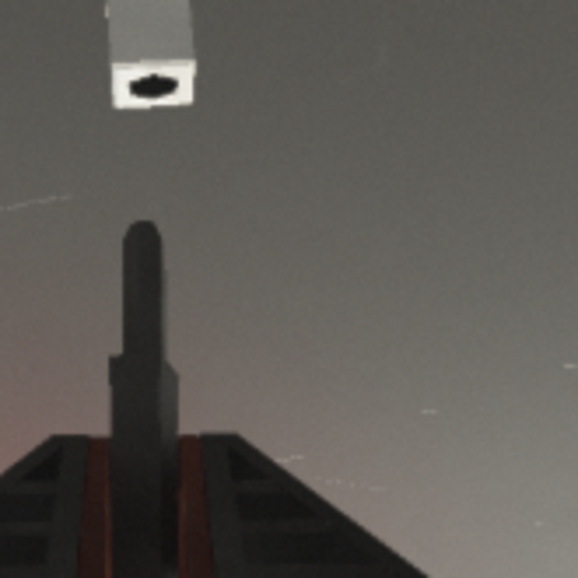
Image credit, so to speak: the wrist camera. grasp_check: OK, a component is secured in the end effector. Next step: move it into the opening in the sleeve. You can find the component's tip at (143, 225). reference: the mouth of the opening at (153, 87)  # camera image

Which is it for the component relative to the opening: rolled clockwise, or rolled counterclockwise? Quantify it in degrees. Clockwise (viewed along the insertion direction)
Unclear from this view: somewhere between 11 degrees clockwise and 26 degrees counterclockwise. A closer look or another angle would help.
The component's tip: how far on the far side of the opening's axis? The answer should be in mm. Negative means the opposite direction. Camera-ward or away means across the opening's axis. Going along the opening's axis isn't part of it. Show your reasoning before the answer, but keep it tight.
Tip at (143, 225), opening at (153, 87)
Gap along the axis ≈ 11.4 mm
Pushed straight in, it lands at (135, 109)
Its miss has a component of 20.6 px to the far side
Scale that way ≈ 5.25 px/mm
Offset = 20.6 / 5.25 = 3.9 mm
Final answer: 3.9
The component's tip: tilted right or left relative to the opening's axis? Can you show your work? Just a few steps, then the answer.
Tip at (143, 225)
20 mm back along its center line: (145, 448)
If it were straight, that would be at (160, 448)
The difference has a component of 14.9 px left
At about 12.06 px/mm, that's 14.9 / 12.06 = 1.2 mm
Its back end leans asin(1.2 / 20) = 3° that way, so its tip points right
Final answer: Right
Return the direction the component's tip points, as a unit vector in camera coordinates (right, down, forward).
[-0.01, -0.94, 0.34]
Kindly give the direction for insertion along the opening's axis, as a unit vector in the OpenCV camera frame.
[-0.07, -0.94, 0.34]
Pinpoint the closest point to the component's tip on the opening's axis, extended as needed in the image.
(162, 206)
